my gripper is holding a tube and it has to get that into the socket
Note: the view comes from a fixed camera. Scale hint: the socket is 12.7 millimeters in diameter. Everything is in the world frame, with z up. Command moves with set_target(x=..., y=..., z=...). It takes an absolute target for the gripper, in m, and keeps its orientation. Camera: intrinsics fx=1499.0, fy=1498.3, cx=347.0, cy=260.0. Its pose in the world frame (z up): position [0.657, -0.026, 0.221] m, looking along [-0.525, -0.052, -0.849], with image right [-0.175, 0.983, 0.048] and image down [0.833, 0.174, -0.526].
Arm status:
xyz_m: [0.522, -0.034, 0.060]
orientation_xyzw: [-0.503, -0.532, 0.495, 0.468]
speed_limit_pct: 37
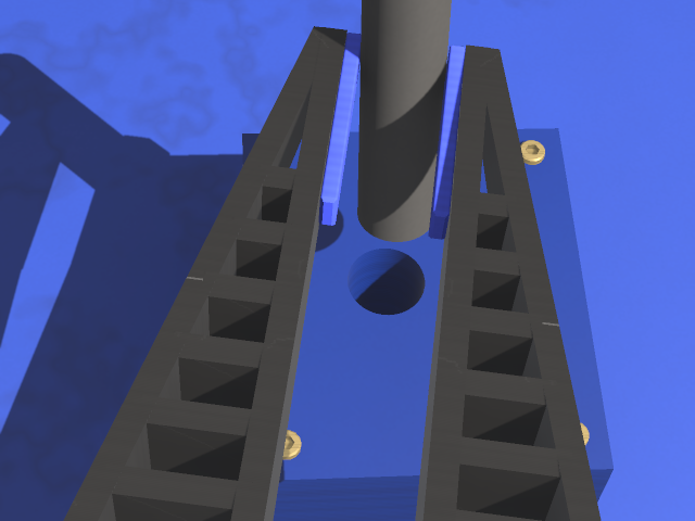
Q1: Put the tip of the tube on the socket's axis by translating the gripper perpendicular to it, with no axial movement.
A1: set_target(x=0.523, y=-0.034, z=0.060)
